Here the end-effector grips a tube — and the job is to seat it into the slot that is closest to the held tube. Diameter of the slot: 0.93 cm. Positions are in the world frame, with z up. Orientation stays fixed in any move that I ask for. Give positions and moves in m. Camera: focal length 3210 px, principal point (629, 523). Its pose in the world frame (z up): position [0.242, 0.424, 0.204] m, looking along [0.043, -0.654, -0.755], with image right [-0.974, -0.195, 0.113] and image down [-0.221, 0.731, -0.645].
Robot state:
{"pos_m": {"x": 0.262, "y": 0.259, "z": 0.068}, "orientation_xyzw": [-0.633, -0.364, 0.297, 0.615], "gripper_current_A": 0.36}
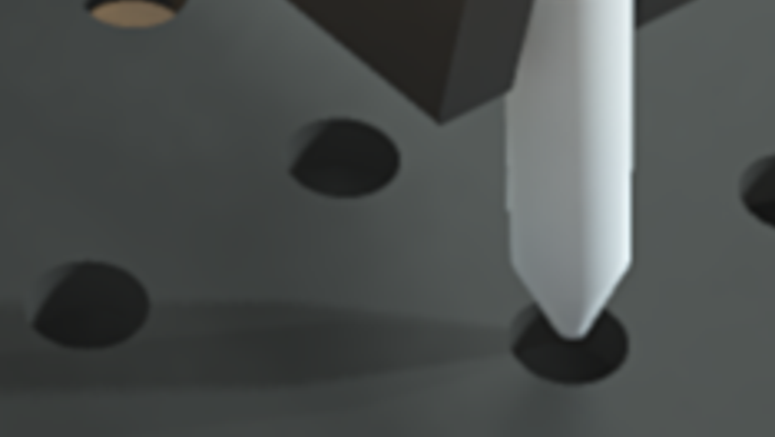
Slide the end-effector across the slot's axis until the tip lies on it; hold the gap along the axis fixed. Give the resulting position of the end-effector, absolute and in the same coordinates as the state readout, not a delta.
{"x": 0.262, "y": 0.259, "z": 0.068}
